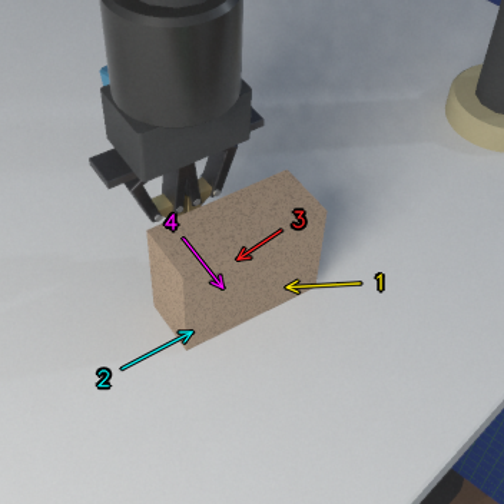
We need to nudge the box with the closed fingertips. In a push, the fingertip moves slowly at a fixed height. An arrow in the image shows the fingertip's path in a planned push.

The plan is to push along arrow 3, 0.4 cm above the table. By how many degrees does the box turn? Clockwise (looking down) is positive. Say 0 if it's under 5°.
0
